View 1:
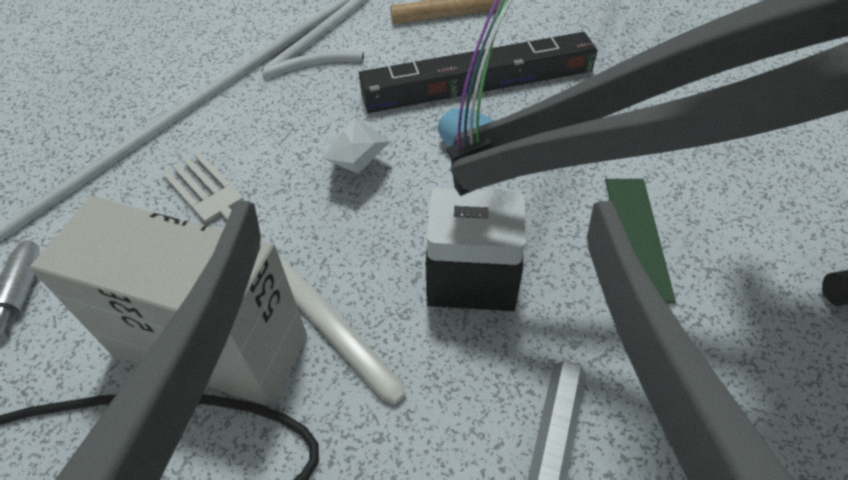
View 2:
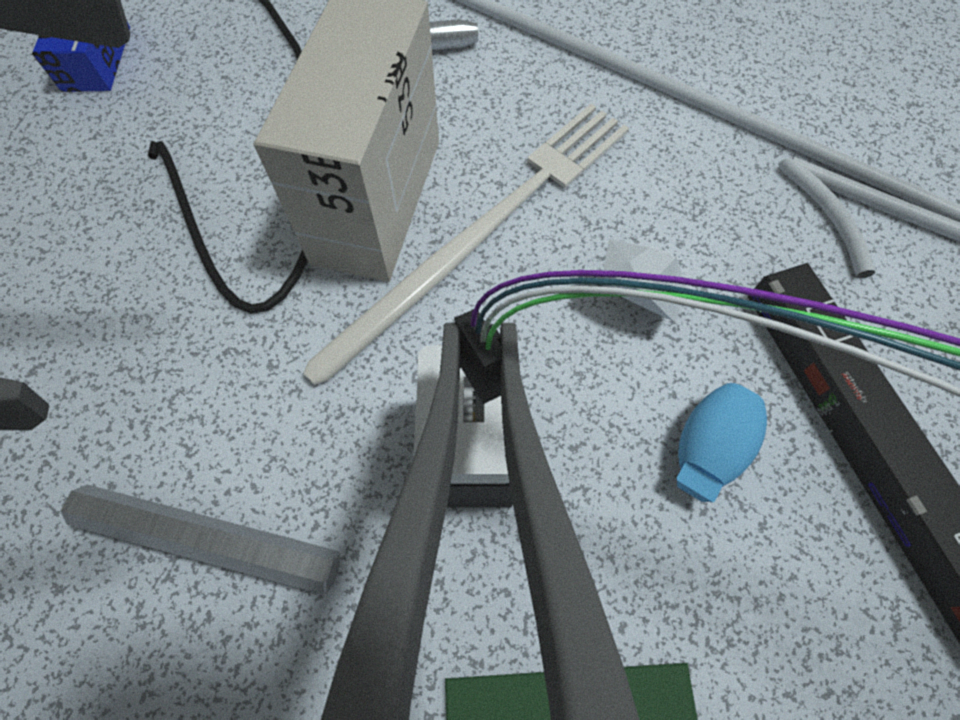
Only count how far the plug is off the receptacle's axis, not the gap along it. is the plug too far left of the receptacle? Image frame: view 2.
no

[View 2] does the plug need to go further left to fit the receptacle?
yes

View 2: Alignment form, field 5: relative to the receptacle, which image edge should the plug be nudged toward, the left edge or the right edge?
Left edge

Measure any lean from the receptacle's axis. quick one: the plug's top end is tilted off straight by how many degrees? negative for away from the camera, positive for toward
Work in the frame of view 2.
-6°

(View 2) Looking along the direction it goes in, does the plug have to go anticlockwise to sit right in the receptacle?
No

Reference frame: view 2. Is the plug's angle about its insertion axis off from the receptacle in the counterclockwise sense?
Yes.

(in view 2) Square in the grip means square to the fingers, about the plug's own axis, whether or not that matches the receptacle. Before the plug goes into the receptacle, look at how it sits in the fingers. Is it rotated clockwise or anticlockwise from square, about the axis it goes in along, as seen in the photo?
It's rotated anticlockwise from square.

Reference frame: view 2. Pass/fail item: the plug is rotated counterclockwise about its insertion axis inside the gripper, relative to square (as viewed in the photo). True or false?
True
